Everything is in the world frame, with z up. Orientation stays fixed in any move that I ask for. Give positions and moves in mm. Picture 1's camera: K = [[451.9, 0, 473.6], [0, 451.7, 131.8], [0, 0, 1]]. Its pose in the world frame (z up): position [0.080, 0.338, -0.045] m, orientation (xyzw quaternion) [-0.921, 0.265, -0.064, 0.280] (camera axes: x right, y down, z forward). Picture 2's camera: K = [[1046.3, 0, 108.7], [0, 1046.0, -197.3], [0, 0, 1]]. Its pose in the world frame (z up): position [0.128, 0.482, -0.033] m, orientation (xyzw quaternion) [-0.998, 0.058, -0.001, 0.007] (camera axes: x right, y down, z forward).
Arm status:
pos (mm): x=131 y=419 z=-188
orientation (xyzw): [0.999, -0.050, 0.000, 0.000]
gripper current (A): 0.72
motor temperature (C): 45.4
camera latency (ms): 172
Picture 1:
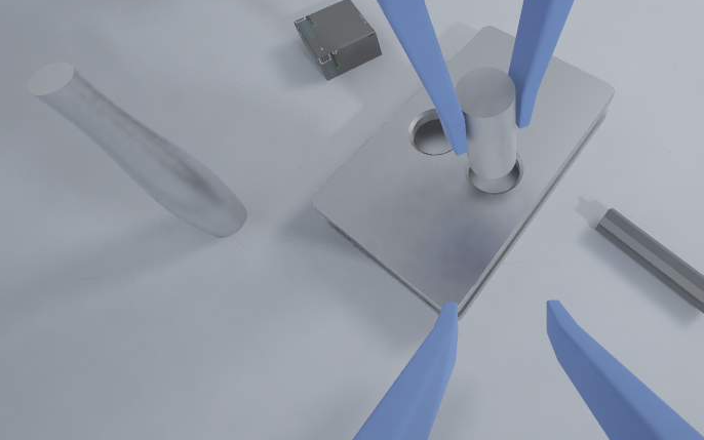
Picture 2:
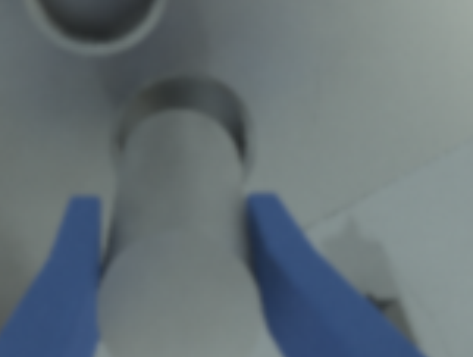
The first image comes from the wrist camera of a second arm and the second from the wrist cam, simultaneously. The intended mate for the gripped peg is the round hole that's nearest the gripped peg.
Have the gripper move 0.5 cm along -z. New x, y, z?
x=131 y=419 z=-193
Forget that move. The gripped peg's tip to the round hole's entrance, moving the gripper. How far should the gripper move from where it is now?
x=1 y=0 z=-11
